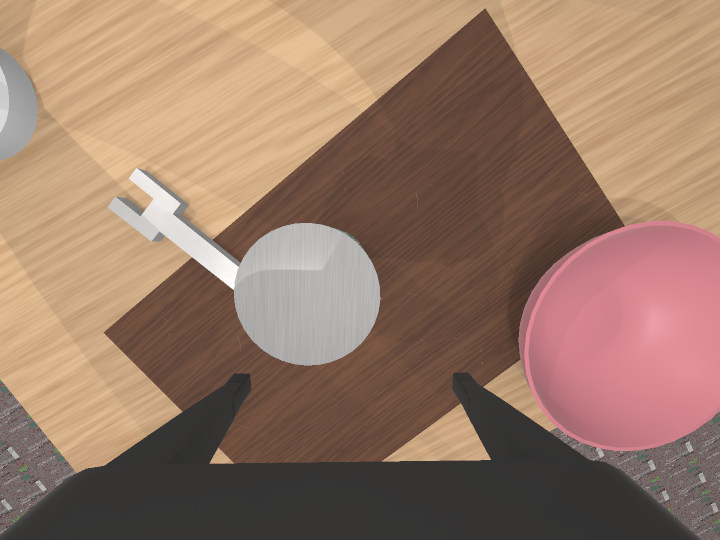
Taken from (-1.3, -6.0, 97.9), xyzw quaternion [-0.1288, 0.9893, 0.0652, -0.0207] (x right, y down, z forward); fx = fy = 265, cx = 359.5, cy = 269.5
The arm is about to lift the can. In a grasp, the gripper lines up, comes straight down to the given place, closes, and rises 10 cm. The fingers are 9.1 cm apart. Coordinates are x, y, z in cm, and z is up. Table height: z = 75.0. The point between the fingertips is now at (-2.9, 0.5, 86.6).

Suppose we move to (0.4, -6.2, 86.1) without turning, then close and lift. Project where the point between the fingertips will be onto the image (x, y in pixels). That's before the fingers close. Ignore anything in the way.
(318, 217)

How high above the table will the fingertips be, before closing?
11.1 cm

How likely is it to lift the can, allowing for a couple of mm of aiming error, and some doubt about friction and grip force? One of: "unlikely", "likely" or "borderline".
unlikely
